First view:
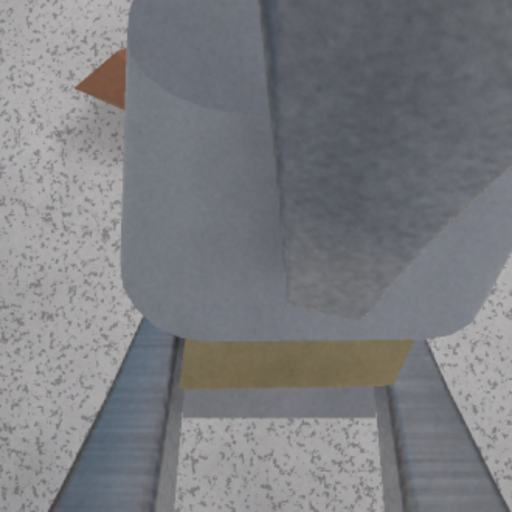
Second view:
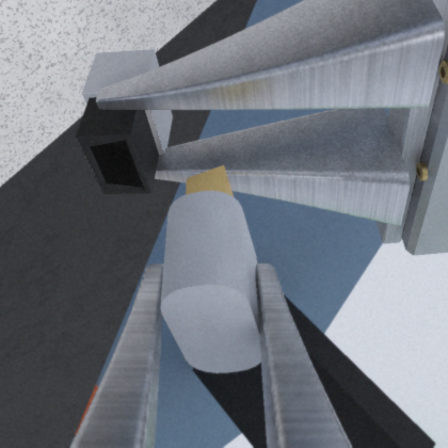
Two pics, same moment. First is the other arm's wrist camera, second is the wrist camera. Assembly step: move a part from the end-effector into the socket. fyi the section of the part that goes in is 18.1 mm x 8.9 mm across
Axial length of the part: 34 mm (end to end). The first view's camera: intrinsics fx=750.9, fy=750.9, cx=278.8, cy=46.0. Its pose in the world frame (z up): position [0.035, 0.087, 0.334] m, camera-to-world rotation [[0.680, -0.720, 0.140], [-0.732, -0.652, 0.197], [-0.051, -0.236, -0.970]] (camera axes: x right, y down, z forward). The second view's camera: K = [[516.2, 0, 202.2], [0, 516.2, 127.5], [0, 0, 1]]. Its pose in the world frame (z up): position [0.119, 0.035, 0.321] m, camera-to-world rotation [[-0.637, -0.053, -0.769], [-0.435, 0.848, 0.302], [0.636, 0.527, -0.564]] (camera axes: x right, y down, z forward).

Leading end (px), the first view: x=282, y=340
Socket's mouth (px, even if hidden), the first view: x=279, y=211
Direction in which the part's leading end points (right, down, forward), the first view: [-0.15, 0.78, 0.60]
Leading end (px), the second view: x=213, y=195
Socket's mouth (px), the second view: x=115, y=167
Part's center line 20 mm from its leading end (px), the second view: x=214, y=268
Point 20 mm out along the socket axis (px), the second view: x=97, y=237
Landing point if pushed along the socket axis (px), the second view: x=216, y=164
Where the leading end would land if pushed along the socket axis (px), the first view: x=282, y=403
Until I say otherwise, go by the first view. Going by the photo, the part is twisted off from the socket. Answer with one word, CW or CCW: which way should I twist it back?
CW
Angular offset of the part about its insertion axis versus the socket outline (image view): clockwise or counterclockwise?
counterclockwise
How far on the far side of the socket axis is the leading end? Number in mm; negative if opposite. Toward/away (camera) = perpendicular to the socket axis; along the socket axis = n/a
-25.4
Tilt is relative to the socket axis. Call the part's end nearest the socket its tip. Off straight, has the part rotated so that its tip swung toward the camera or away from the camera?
Away from the camera
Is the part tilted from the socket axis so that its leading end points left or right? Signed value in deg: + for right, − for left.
-8
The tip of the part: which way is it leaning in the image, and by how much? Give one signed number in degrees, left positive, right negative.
8°
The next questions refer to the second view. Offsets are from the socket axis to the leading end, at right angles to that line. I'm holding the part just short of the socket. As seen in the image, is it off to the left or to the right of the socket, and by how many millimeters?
To the right, 24.1 mm
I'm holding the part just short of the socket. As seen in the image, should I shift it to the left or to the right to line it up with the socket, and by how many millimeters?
To the left, 24.1 mm
